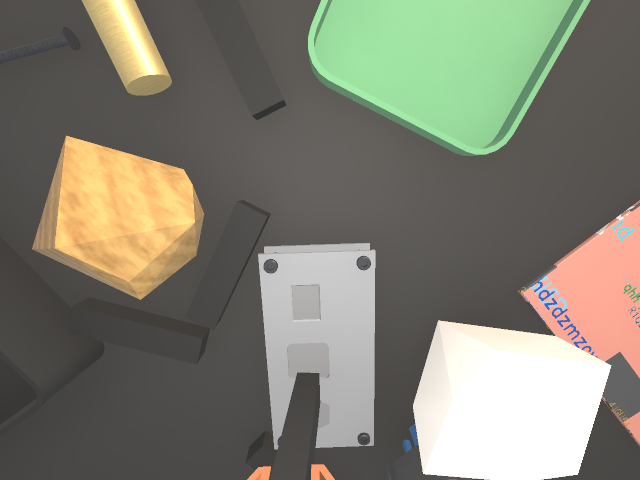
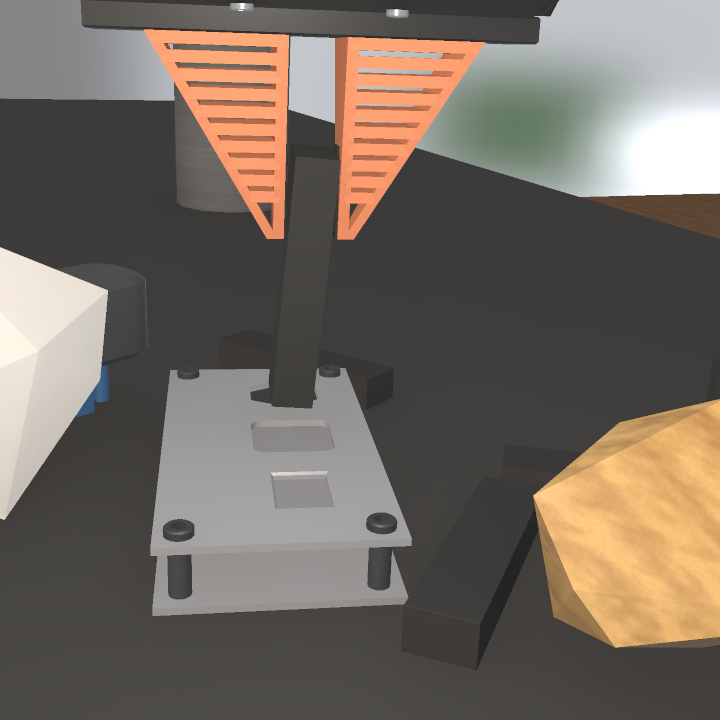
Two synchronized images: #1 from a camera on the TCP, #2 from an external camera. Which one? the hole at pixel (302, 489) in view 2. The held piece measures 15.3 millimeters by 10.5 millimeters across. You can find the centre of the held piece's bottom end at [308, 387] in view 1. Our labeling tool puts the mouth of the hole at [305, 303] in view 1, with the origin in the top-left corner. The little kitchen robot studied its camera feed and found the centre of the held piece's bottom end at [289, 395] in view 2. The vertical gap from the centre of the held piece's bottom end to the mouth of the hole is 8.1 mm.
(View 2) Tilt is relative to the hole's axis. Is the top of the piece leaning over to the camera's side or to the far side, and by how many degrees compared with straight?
To the camera's side, 4.1 degrees.
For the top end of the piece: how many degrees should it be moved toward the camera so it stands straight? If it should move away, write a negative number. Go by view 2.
-4.1°
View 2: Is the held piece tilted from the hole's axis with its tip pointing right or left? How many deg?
4.6° left
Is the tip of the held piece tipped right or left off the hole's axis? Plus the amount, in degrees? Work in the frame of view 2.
4.6° left
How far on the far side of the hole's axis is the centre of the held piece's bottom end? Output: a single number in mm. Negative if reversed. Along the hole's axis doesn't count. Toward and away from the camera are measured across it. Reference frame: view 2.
39.2
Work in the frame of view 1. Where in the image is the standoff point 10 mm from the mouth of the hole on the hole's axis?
[304, 313]
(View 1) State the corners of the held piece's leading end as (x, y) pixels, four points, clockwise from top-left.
[297, 372], [319, 372], [320, 402], [298, 401]
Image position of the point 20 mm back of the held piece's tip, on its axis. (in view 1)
[303, 419]
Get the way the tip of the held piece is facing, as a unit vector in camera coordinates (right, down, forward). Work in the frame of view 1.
[0.06, -0.14, 0.99]
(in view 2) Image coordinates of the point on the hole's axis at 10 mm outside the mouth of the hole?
[303, 448]
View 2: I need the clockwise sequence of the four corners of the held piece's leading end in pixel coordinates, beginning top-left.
[268, 381], [307, 384], [312, 408], [271, 406]
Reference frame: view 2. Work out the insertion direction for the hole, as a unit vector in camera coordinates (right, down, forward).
[-0.04, 0.95, 0.32]
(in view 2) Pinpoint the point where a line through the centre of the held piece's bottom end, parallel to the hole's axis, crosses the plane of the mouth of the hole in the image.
[289, 423]
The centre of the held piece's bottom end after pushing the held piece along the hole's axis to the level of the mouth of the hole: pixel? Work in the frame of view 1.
[309, 376]
